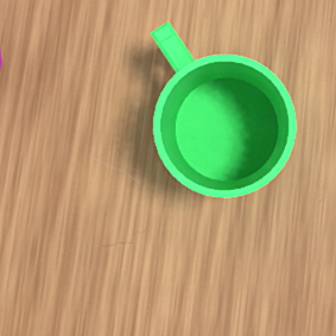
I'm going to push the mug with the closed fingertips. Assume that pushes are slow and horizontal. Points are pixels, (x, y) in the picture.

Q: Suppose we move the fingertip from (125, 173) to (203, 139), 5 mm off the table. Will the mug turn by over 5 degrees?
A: Yes
